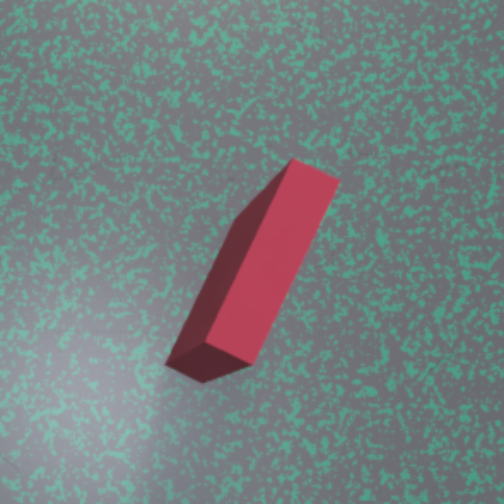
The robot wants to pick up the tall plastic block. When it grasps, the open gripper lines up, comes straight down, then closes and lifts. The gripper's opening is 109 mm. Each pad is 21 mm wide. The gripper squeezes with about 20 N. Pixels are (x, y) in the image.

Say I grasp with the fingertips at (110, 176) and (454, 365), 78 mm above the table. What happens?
It's held firmly, and lifts cleanly.
